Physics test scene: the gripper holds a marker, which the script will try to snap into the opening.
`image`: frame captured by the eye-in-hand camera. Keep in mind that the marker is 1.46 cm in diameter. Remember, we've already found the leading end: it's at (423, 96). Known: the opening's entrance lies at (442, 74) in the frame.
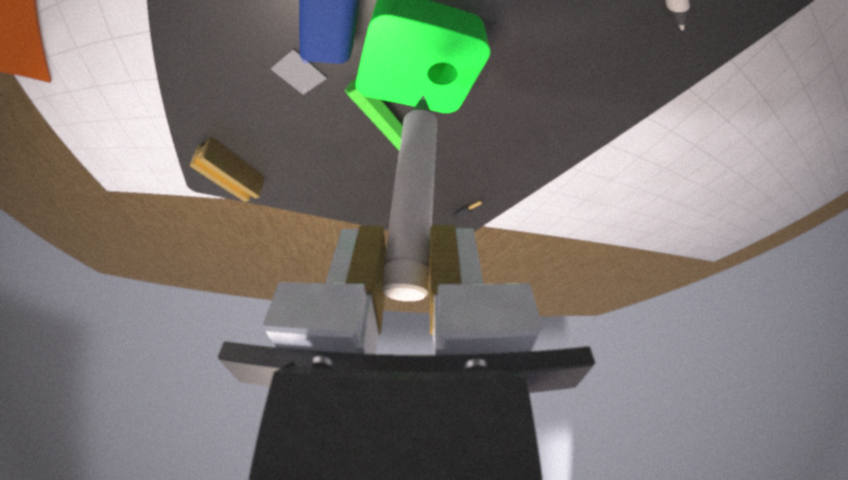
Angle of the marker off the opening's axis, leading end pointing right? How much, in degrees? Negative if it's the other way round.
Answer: 2.8
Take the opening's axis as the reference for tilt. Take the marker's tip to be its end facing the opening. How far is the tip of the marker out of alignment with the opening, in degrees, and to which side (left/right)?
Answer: 2.8 degrees, right
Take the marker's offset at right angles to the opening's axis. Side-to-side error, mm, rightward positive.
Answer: -10 mm
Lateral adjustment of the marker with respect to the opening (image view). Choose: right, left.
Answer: Right
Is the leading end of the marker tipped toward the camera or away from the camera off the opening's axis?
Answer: Away
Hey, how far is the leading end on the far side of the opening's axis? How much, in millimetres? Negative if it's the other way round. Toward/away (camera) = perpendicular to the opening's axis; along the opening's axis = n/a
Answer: -7
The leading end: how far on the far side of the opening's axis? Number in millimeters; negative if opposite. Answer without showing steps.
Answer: -7
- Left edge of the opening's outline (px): (427, 74)
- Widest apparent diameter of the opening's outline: 31 px
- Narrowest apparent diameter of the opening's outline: 23 px
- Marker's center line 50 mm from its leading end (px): (415, 176)
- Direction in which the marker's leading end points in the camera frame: [0.06, -0.90, 0.44]
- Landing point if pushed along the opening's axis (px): (423, 64)
